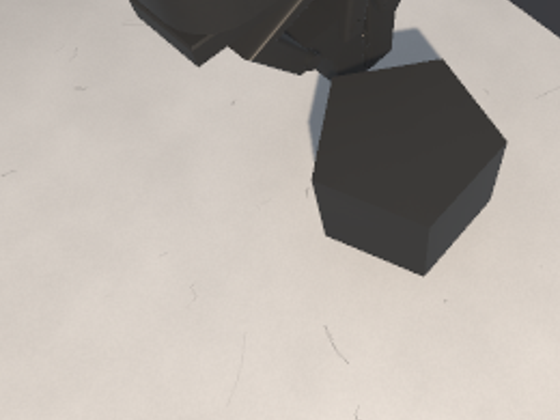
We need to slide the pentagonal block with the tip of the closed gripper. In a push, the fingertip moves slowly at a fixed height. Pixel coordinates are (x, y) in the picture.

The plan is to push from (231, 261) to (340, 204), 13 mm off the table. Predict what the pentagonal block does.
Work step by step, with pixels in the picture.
In the picture, it goes mostly right.
The center of mass is at (404, 165). Projected to the push's height, it's at (404, 172).
The push's line passes through the center of mass.
Pushing right, through the center of mass, slides it with almost no turn.
Answer: It slides along with almost no turn.
